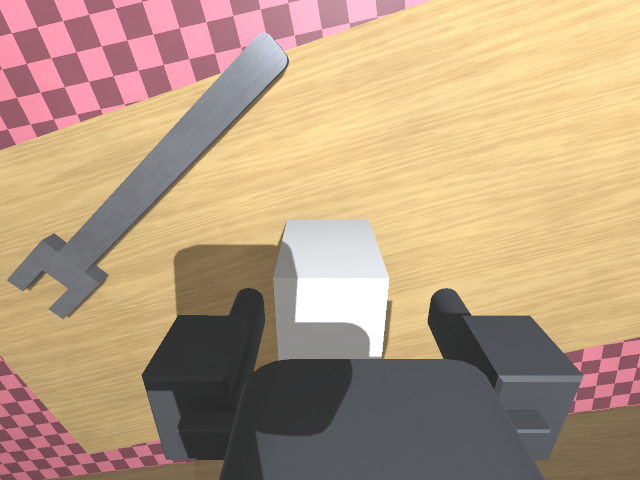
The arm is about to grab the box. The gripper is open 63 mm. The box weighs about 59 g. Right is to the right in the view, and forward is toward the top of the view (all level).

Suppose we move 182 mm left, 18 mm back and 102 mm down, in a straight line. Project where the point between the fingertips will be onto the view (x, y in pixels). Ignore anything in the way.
(64, 240)

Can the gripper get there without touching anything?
No
